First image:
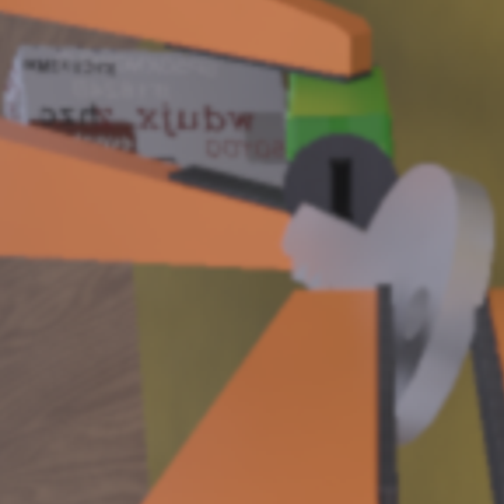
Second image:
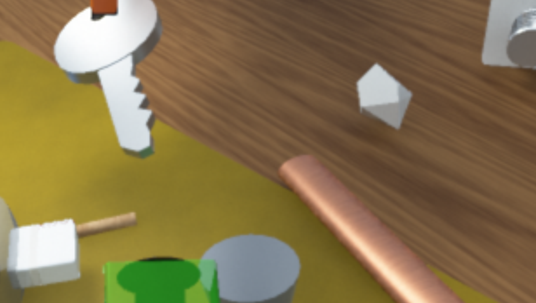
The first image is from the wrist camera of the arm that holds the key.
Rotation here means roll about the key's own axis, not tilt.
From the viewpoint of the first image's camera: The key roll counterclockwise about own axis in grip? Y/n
No
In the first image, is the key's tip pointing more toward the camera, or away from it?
Away
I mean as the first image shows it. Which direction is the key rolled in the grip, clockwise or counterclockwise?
Clockwise
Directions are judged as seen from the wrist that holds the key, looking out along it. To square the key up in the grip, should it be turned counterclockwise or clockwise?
Counterclockwise
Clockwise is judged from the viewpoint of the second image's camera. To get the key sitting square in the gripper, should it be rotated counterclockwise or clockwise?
Clockwise
